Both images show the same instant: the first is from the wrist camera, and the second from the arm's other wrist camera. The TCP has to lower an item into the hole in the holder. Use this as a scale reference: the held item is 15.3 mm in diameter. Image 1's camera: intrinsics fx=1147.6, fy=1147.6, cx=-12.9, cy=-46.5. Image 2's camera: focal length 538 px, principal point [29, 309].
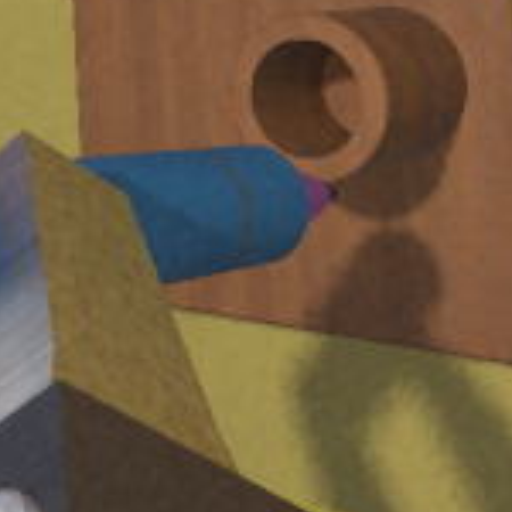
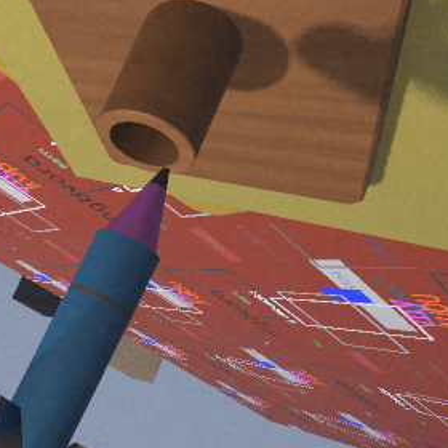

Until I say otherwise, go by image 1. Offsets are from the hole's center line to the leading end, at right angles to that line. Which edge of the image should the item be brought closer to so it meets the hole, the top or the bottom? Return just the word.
top
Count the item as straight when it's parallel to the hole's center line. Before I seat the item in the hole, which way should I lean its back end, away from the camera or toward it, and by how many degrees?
Toward the camera, by 2 degrees.
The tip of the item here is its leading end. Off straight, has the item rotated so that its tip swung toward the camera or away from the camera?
Toward the camera
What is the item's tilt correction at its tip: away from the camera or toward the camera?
The tip needs 2° away from the camera.
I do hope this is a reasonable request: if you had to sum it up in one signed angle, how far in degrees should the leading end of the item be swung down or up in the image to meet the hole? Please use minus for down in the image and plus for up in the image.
+5°
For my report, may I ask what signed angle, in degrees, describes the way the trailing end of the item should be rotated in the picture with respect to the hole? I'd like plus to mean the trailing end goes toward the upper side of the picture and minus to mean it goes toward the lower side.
-5°
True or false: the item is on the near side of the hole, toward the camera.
True
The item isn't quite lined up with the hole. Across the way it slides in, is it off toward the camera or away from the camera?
toward
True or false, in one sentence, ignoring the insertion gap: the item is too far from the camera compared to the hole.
False, it is not too far from the camera.
